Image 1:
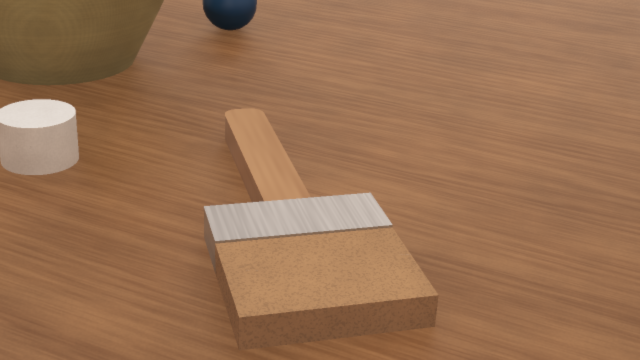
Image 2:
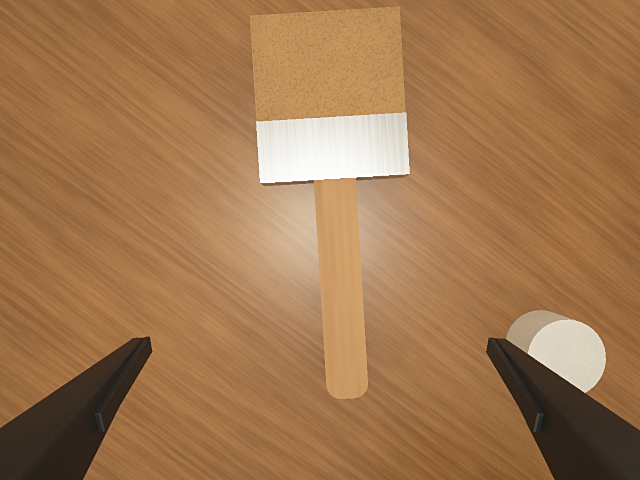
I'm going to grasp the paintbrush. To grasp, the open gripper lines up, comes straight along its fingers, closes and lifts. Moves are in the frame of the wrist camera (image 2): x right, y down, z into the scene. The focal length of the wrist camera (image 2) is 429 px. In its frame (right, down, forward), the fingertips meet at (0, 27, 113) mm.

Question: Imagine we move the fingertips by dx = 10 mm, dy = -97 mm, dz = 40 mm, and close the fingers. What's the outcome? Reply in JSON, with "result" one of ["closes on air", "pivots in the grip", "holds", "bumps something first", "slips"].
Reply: {"result": "closes on air"}

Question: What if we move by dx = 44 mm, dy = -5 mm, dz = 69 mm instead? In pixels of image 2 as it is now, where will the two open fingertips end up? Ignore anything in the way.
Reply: (320, 291) and (527, 291)

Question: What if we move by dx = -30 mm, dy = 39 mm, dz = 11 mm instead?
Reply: (63, 470) and (369, 471)
